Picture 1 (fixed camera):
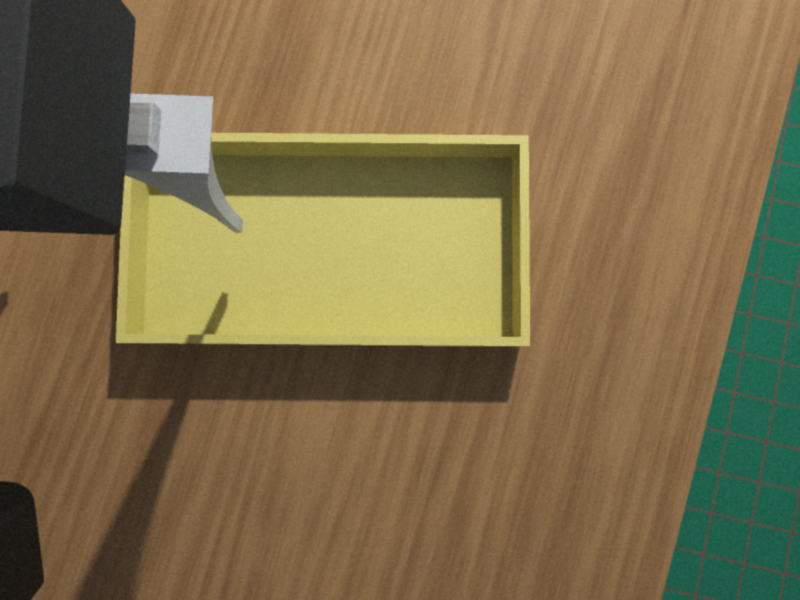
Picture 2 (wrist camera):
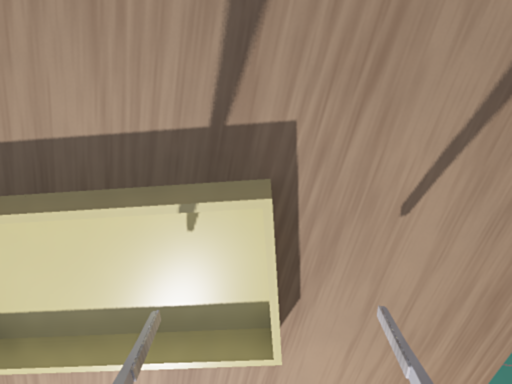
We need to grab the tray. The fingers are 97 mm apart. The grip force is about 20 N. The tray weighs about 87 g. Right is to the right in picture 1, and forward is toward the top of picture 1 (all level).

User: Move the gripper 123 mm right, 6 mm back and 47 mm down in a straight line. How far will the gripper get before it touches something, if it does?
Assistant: About 48 mm
